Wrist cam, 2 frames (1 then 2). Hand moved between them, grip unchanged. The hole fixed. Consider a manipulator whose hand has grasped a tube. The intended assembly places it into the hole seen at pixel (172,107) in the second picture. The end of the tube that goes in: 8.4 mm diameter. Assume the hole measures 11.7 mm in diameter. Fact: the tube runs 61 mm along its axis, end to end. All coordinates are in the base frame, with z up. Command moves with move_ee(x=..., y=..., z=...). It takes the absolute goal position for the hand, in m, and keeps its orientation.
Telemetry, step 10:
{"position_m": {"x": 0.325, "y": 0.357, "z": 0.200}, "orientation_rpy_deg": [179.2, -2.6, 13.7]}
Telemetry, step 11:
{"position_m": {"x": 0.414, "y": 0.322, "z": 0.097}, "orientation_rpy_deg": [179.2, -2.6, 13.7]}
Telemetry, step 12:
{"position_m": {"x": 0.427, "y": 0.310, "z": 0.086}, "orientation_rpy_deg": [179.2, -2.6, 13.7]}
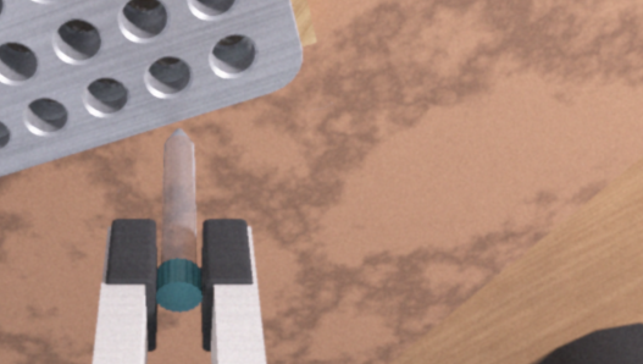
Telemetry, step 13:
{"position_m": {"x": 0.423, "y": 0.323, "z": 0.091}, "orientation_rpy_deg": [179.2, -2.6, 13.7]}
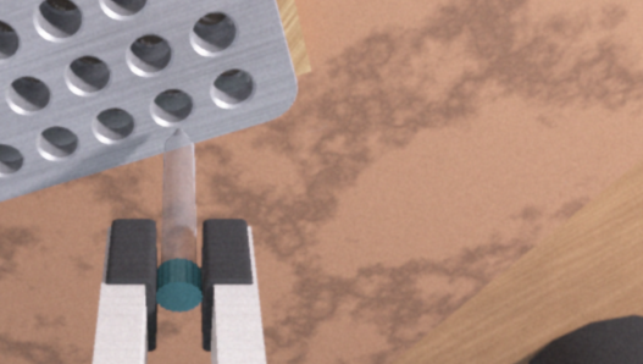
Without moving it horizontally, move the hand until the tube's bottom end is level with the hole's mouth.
move_ee(x=0.423, y=0.323, z=0.085)
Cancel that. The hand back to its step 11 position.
move_ee(x=0.414, y=0.322, z=0.097)
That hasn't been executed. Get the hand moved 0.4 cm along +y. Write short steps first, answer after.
Now at {"x": 0.423, "y": 0.323, "z": 0.091}
Move by {"x": 0.000, "y": 0.004, "z": 0.000}
x: 0.423 + 0.000 = 0.423
y: 0.323 + 0.004 = 0.327
z: 0.091 + 0.000 = 0.091
Answer: move_ee(x=0.423, y=0.327, z=0.091)
